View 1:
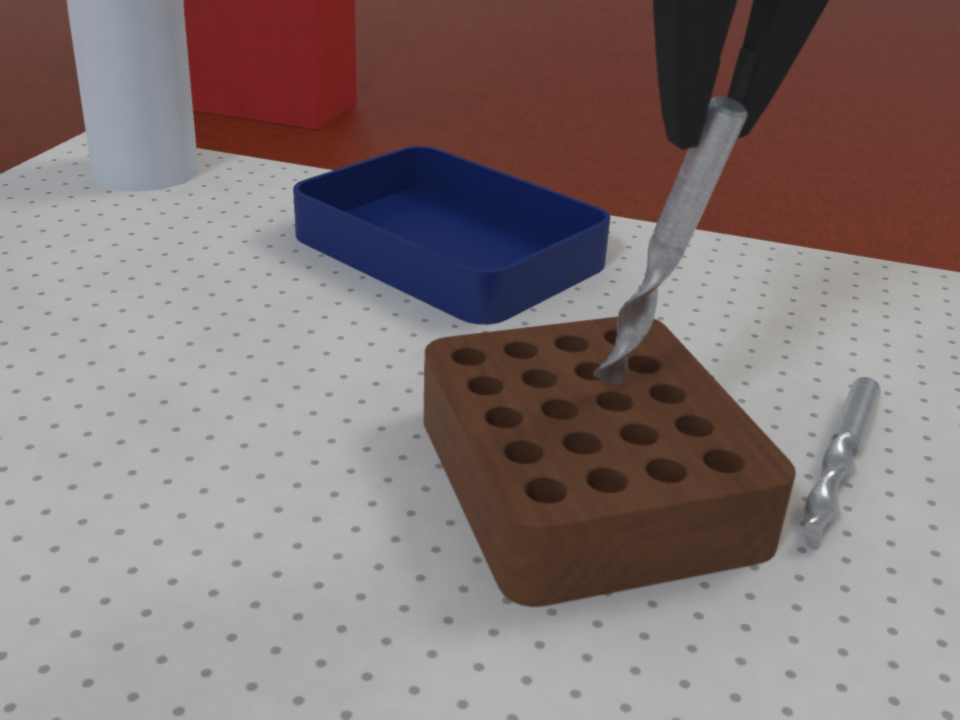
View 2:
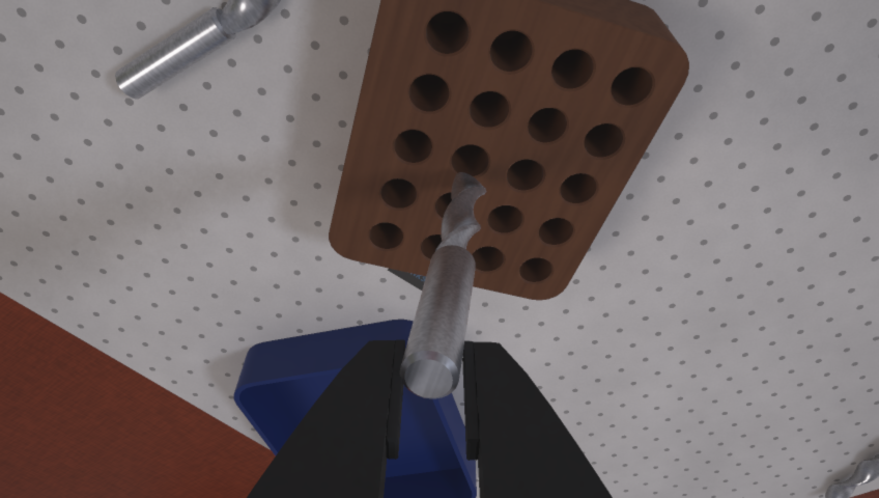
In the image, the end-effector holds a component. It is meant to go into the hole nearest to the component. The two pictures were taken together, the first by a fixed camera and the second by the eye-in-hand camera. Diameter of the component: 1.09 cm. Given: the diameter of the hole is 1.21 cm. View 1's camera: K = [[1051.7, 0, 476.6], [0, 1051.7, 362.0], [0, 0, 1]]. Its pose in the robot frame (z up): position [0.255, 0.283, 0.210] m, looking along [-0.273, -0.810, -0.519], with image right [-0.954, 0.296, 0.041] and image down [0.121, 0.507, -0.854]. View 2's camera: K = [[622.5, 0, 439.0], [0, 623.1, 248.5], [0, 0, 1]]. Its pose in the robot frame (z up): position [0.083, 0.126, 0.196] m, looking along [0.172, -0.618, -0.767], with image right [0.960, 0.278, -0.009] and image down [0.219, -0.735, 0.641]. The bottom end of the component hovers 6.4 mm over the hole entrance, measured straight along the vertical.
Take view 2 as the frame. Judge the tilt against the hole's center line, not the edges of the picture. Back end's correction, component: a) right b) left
a
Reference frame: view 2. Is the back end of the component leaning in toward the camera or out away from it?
toward
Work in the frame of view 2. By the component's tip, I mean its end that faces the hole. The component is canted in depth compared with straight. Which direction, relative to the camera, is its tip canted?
Away from the camera
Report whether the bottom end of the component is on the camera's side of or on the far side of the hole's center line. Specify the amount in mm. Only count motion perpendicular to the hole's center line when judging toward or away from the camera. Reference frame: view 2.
Far side, 4.1 mm
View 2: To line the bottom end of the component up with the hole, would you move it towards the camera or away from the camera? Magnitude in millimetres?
Towards, 4.1 mm
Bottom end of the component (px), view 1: (608, 377)
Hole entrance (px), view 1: (614, 400)
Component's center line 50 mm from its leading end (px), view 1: (664, 251)
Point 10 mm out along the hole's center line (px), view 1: (618, 374)
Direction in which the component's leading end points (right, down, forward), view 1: [-0.26, 0.75, 0.61]
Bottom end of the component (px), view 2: (470, 183)
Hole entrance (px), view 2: (470, 162)
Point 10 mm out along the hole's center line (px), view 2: (470, 179)
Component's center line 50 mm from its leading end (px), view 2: (454, 255)
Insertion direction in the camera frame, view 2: [0.01, -0.64, 0.77]
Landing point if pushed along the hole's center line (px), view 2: (469, 172)
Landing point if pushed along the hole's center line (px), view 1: (606, 394)
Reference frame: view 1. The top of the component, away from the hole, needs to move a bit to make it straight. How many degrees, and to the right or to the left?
14° to the left
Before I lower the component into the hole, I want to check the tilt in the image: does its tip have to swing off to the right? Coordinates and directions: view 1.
Yes
